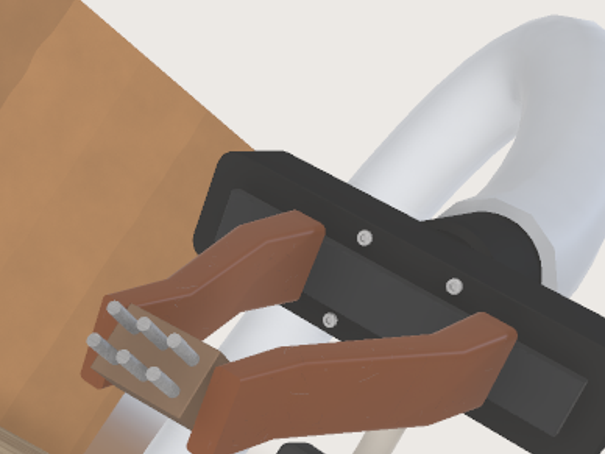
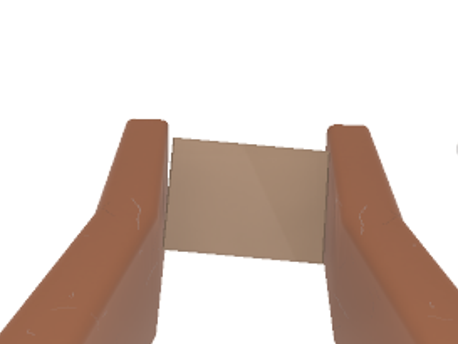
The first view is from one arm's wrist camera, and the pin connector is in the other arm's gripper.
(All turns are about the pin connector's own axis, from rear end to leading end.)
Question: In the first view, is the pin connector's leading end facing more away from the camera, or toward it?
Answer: toward
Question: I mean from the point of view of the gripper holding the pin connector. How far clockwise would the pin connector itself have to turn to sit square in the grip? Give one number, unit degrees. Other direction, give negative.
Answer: -3
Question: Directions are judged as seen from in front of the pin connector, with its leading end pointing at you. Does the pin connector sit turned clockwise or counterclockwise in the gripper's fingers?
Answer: counterclockwise
